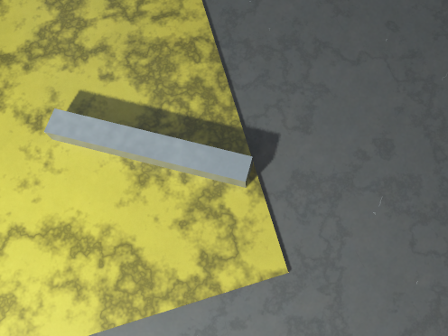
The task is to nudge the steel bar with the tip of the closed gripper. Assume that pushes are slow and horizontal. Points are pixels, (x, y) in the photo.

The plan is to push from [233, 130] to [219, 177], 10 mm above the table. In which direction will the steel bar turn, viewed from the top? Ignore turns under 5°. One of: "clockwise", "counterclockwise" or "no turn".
clockwise
